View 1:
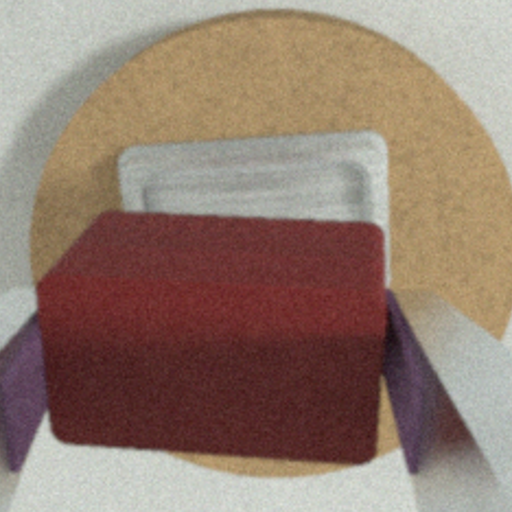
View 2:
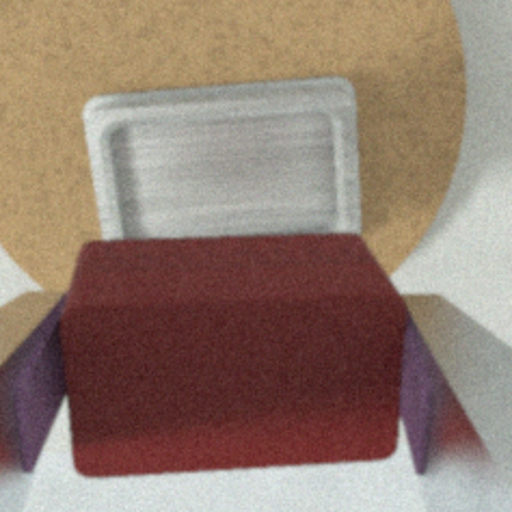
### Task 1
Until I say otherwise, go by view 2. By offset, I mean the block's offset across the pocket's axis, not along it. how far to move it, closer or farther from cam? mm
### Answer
closer, 9 mm

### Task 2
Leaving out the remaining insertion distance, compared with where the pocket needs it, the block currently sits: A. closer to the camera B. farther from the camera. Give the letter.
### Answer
B

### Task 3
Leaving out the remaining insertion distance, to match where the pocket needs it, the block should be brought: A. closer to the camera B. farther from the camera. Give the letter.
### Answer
A

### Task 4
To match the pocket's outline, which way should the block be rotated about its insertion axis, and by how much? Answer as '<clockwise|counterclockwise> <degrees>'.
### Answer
counterclockwise 5

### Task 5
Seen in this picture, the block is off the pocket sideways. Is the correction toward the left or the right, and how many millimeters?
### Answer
Toward the left, 2 mm

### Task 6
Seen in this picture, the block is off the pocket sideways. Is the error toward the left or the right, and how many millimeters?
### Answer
Toward the right, 2 mm

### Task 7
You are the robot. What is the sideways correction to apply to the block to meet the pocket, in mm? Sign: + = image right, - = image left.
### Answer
-2 mm

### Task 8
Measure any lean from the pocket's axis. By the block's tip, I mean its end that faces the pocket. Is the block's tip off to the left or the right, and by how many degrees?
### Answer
The left, 5°

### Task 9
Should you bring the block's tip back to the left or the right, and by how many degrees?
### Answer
The right, 5°
